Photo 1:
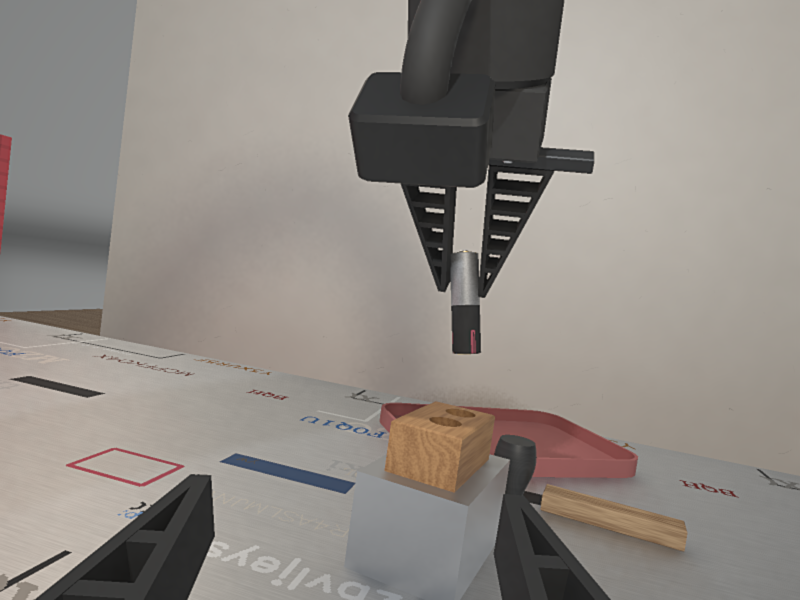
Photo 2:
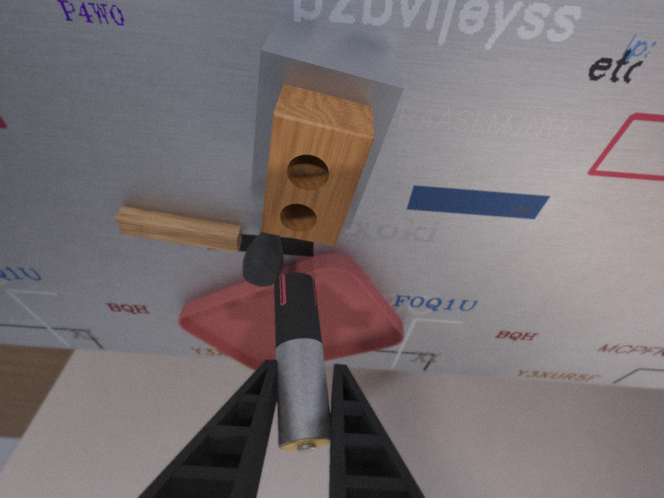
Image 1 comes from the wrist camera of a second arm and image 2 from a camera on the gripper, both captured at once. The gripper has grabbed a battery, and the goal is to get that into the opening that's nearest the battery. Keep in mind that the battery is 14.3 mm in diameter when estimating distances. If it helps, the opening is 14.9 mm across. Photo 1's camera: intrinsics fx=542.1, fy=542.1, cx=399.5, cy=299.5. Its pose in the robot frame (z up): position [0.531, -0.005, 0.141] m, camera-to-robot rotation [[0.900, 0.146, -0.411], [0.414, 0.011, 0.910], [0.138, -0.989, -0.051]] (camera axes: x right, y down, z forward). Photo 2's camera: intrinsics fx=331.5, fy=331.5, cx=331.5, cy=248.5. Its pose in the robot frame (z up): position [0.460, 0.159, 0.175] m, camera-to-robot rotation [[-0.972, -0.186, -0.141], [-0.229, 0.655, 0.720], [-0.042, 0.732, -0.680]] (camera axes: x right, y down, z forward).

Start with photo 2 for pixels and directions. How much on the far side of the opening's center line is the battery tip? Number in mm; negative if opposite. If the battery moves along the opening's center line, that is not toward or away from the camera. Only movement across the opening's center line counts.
4.6
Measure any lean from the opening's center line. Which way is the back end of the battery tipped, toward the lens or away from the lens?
Away from the lens
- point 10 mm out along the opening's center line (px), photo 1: (463, 393)
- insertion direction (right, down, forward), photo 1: [-0.14, 0.99, 0.05]
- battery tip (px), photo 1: (466, 353)
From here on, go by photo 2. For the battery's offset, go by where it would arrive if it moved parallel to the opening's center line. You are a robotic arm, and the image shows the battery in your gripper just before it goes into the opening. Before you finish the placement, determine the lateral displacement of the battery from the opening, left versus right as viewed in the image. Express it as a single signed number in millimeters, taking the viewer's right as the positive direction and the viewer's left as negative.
+2.4 mm
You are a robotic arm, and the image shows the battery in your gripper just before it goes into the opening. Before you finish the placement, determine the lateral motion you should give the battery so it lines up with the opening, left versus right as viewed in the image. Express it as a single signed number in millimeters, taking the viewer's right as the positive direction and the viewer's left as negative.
-2.4 mm
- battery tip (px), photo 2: (294, 283)
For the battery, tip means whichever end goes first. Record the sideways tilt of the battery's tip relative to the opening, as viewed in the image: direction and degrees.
Left, 10.4°
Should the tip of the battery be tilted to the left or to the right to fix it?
The tip should be tilted to the right.
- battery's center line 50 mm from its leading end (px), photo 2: (306, 445)
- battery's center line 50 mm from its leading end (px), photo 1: (464, 253)
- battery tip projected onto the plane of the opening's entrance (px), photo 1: (458, 410)
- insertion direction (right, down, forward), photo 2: [0.04, -0.73, 0.68]
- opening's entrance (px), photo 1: (460, 413)
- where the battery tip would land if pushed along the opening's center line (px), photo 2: (302, 227)
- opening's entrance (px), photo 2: (298, 218)
